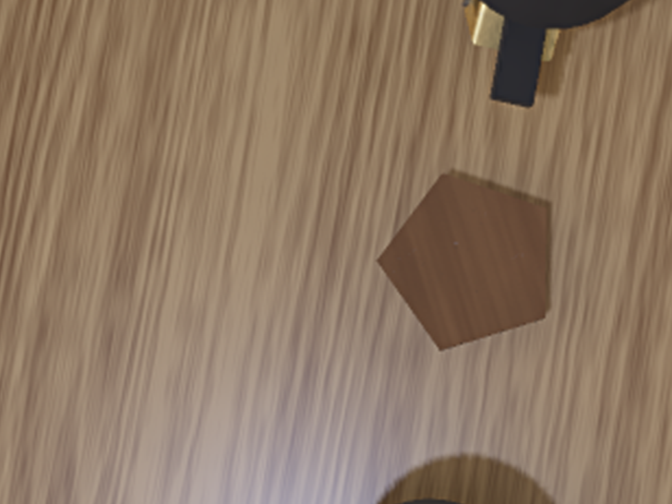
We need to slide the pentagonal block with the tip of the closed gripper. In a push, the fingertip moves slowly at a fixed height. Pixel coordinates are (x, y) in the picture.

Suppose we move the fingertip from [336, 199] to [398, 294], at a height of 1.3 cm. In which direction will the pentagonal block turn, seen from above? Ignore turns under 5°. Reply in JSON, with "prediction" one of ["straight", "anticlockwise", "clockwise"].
{"prediction": "anticlockwise"}
